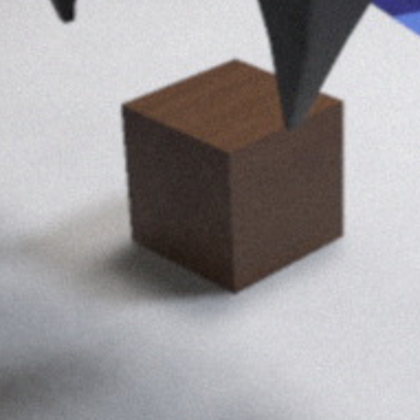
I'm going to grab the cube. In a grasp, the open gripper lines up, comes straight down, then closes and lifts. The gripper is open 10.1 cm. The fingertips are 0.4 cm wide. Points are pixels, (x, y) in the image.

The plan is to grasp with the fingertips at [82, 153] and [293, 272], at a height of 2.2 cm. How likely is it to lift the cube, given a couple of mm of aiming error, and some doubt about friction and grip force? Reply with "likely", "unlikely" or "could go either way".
could go either way
